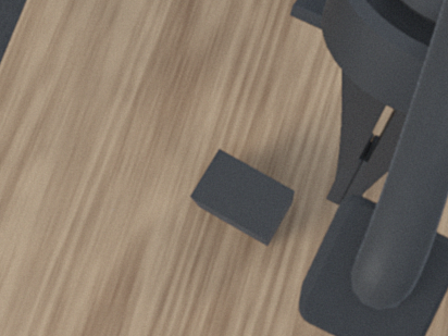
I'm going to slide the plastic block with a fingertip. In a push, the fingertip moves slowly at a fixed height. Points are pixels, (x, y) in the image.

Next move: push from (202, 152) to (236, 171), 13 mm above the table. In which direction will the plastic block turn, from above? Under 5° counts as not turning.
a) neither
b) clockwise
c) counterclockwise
b
